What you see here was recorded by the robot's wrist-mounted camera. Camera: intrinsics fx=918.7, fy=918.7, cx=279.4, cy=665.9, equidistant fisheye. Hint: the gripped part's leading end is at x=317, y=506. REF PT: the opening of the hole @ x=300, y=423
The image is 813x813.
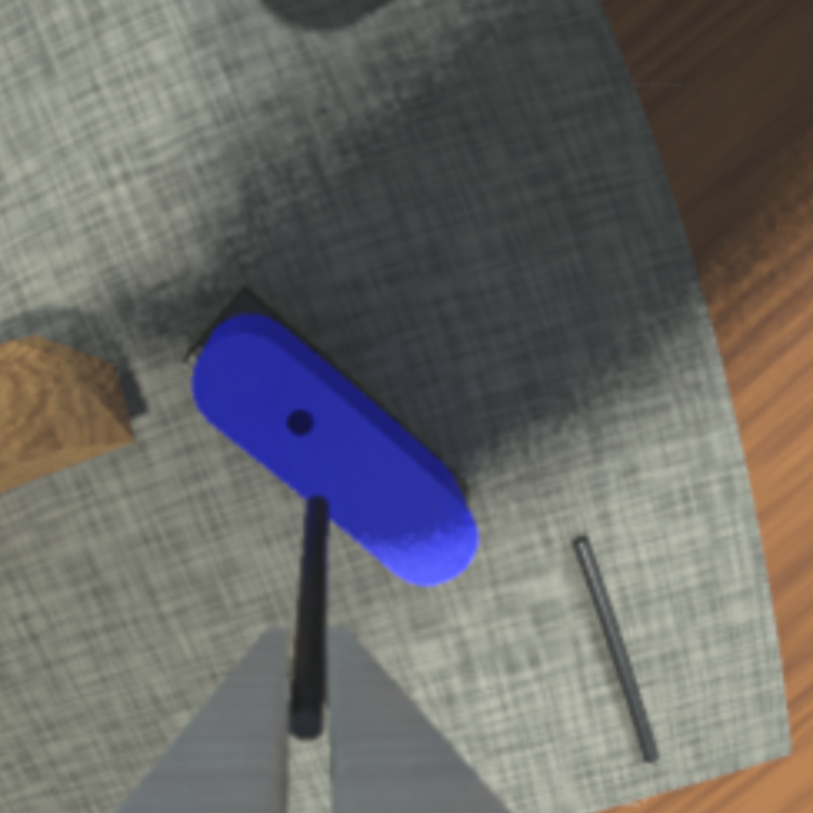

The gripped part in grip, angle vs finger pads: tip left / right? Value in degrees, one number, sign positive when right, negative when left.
2
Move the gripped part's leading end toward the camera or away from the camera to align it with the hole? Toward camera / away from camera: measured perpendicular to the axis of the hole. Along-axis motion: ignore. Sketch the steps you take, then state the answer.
Tip at x=317, y=506, hole at x=300, y=423
Gap along the axis ≈ 27.2 mm
Pushed straight in, it lands at x=314, y=460
Its miss has a component of 37.8 px away from the camera
Scale that way ≈ 4.77 px/mm
Offset = 37.8 / 4.77 = 7.9 mm
Final answer: Toward
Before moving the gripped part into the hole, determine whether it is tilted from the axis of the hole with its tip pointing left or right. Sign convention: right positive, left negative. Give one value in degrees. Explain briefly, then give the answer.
Tip at x=317, y=506
50 mm back along its center line: x=309, y=656
If it were straight, that would be at x=325, y=643
The difference has a component of 16.2 px left
At about 7.96 px/mm, that's 16.2 / 7.96 = 2.0 mm
Its tail end leans asin(2.0 / 50) = 2° that way, so its tip points right
Final answer: 2
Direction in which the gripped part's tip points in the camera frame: [0.05, -0.53, 0.85]
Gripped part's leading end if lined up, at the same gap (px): x=301, y=463
